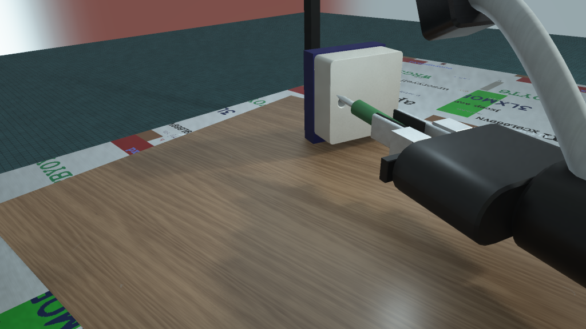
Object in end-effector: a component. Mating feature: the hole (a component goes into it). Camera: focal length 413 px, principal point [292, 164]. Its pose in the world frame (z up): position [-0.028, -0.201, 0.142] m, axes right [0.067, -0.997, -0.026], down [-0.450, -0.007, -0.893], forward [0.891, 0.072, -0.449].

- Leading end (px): [336, 95]
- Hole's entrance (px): [342, 102]
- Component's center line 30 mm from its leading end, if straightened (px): [359, 106]
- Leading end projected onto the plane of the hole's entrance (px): [334, 94]

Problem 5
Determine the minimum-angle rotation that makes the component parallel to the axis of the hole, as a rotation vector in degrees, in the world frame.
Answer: [-6, 10, -12]

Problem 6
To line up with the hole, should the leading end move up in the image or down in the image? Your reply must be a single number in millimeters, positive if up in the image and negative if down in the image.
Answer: -3

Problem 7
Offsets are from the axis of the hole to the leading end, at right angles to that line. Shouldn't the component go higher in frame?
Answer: No

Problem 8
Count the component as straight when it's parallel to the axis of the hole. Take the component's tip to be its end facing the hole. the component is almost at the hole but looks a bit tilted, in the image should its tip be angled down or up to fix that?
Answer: its tip should be angled down.

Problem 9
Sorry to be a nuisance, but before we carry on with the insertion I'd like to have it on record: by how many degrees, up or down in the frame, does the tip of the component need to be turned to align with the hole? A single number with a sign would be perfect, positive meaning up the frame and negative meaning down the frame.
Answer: -4°

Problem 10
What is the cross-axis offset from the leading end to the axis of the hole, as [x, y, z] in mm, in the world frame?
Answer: [3.7, -6.4, -7.8]

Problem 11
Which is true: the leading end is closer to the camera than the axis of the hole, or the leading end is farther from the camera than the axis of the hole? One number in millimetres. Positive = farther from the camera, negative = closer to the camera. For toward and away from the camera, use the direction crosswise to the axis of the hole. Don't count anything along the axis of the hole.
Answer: -10

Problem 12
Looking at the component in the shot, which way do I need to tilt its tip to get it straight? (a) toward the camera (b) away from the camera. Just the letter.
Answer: b

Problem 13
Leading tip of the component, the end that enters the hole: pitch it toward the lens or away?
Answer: Away
